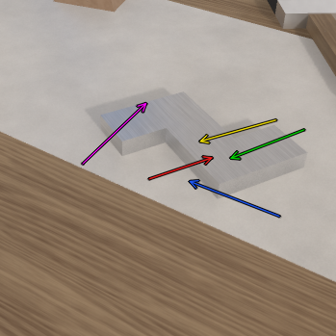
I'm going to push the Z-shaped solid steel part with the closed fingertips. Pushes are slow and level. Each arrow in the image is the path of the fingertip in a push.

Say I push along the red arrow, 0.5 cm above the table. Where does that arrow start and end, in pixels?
From (149, 178) to (211, 157)

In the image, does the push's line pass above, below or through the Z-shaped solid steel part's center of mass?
Below it

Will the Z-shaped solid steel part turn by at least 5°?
Yes.
